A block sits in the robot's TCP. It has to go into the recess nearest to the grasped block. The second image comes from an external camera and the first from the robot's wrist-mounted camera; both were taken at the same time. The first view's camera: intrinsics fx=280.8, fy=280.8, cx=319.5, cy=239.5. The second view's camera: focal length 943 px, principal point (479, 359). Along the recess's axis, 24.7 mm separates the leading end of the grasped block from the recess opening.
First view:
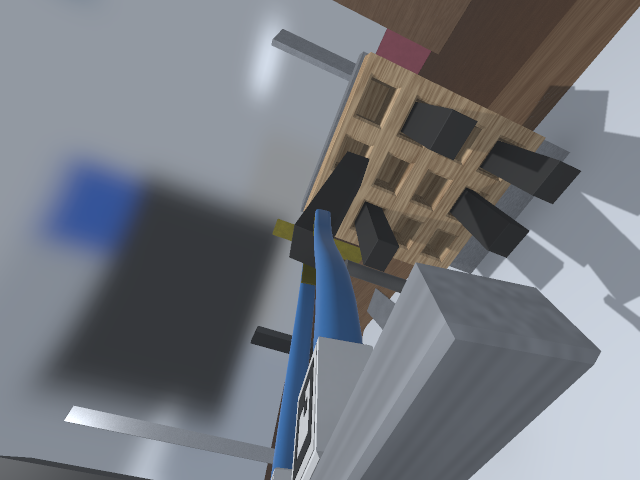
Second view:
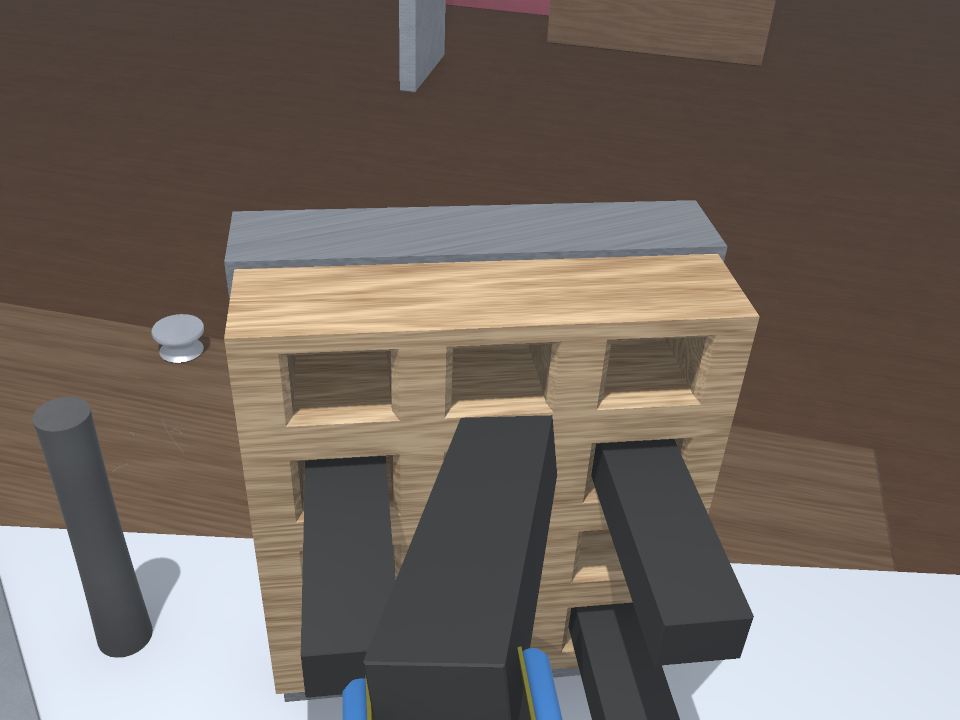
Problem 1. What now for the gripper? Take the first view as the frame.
Tilt the block's tail end 19 deg right and 10 deg up in the image, pivoting on its tip. Roll it 8 deg clockwise, as seen from its tail end. Shift the block 2.0 mm up in the image. Then guide it straight in.
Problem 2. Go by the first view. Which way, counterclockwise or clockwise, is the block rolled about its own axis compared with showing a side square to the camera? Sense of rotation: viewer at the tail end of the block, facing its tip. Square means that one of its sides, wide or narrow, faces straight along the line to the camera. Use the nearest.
Counterclockwise
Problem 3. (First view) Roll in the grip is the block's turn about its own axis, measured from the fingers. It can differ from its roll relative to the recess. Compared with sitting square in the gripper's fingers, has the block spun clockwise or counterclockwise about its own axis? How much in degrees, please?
Clockwise, 2 deg
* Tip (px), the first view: (354, 169)
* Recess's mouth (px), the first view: (351, 158)
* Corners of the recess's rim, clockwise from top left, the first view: (347, 136), (370, 146), (356, 177), (333, 168)
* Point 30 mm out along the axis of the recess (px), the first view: (355, 168)
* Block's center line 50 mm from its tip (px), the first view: (331, 206)
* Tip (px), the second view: (509, 445)
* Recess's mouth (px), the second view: (501, 380)
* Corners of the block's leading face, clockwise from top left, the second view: (460, 417), (552, 414), (557, 474), (467, 475)
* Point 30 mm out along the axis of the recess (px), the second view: (521, 458)
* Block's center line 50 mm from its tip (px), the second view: (477, 564)
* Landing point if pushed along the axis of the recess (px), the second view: (494, 382)
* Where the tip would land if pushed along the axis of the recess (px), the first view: (351, 160)
